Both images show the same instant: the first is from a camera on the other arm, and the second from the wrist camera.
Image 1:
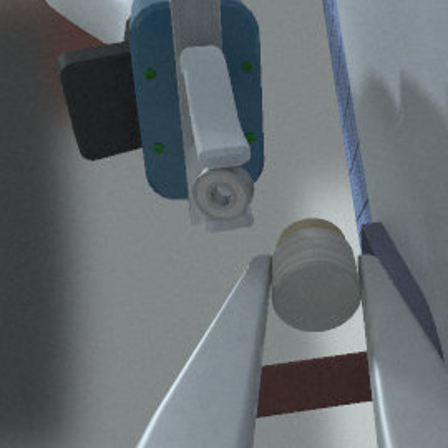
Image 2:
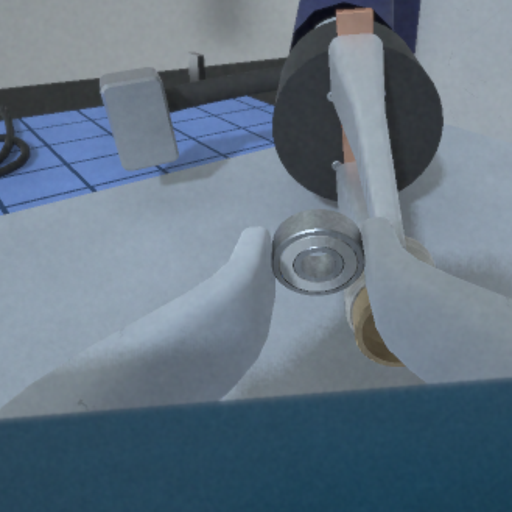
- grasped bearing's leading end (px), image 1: [221, 196]
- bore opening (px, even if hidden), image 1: [311, 247]
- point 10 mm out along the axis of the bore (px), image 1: [309, 229]
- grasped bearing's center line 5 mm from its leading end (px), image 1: [225, 188]
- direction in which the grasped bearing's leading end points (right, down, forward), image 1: [-0.13, 0.36, -0.92]
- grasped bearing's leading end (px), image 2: [317, 243]
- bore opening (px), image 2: [402, 332]
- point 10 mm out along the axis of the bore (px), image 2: [409, 364]
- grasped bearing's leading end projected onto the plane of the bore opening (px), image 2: [317, 234]
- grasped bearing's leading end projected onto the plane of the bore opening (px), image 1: [220, 202]
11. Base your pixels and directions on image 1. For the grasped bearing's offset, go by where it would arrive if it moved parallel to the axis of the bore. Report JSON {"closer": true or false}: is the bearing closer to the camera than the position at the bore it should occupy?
{"closer": true}
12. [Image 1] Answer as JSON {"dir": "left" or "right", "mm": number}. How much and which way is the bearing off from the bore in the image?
{"dir": "left", "mm": 28}
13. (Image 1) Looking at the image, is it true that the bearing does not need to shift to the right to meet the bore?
No
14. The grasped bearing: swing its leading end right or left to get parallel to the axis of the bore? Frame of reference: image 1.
right
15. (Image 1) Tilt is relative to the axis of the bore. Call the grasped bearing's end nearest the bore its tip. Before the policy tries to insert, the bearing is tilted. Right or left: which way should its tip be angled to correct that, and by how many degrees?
Right, 12 degrees
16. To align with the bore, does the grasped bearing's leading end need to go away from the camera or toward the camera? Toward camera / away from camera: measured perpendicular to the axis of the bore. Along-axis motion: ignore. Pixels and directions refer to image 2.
away
